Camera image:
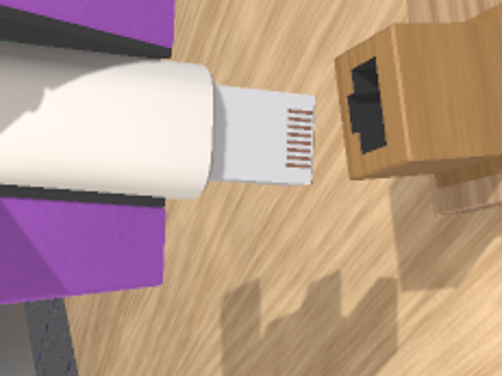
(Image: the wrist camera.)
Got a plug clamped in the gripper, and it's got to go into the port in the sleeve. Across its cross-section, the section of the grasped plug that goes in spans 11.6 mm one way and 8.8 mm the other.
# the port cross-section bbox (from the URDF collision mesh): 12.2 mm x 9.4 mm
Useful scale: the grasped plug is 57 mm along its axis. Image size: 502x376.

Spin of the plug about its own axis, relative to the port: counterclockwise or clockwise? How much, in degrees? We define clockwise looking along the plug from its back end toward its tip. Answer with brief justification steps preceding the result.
Across its tip, its midline runs from (301, 185) to (305, 98)
Matched to the port, that would run from (303, 184) to (302, 99)
So it's rolled about 7° clockwise
Final answer: 7° clockwise
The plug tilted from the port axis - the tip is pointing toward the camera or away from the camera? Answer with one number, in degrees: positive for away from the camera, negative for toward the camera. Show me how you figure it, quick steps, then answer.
If it were straight, the plug would be seen about 65° from end-on
It's seen about 63° from end-on
Its back end leans 65 - 63 = 2° toward the camera, so its tip points away from the camera
Final answer: +2
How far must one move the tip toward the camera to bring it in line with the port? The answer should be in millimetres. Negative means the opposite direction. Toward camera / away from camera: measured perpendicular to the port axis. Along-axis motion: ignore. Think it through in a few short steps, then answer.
Tip at (303, 142), port at (368, 106)
Gap along the axis ≈ 10.5 mm
Pushed straight in, it lands at (372, 137)
Its miss has a component of 2.3 px toward the camera
Scale that way ≈ 3.54 px/mm
Offset = 2.3 / 3.54 = 0.6 mm
Final answer: -0.6
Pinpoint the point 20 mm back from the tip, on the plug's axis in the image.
(160, 129)
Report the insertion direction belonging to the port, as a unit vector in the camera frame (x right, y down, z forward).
[0.92, -0.09, 0.38]
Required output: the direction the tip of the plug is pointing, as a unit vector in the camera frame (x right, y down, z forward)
[0.91, 0.04, 0.41]
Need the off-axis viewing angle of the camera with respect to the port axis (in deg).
61
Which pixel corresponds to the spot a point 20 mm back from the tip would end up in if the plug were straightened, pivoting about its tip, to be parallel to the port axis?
(159, 151)
